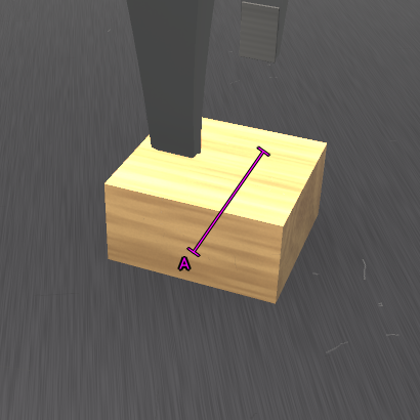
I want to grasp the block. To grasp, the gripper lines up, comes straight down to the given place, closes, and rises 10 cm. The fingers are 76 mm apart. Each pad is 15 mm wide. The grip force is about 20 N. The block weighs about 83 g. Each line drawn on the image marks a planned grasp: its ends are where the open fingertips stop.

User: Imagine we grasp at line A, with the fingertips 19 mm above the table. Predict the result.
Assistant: It's held firmly, and lifts cleanly.
